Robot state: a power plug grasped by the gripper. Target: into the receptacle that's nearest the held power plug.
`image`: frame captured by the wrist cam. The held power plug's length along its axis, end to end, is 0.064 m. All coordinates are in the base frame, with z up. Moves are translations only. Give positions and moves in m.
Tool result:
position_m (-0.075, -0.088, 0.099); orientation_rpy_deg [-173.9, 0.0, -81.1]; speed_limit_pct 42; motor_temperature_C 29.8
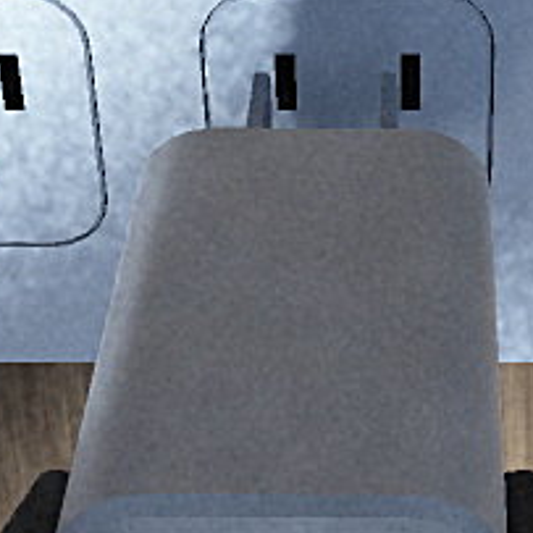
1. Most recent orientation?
[-173.9, 0.0, -81.1]
